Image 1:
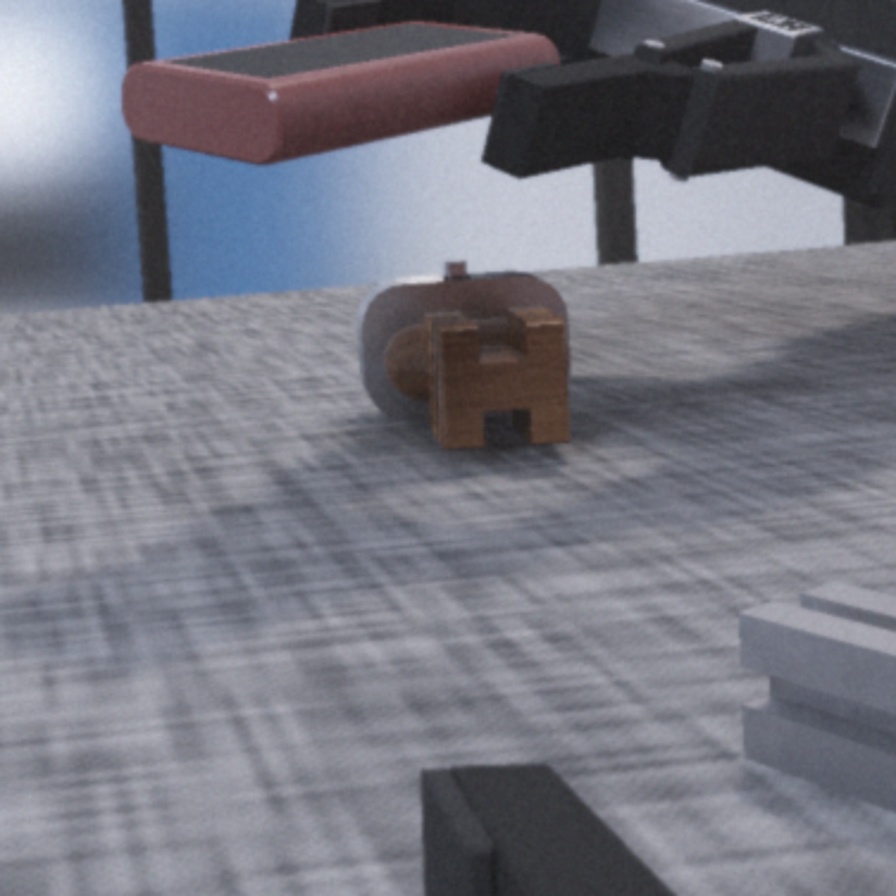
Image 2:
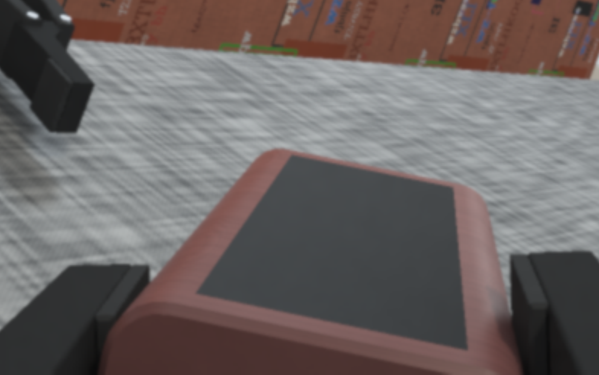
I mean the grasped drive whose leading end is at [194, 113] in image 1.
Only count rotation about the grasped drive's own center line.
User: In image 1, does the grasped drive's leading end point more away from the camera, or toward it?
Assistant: Toward
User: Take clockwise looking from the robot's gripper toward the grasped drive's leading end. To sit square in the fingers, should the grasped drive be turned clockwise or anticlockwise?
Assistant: Anticlockwise
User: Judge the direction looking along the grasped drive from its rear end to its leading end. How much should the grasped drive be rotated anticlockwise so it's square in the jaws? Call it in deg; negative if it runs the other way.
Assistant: 12
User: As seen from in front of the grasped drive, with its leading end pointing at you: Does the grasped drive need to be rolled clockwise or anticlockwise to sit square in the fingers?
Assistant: Clockwise
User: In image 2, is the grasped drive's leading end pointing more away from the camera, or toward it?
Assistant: Away
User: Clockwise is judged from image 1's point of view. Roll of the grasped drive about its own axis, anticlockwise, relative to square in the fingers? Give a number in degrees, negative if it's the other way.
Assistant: 12
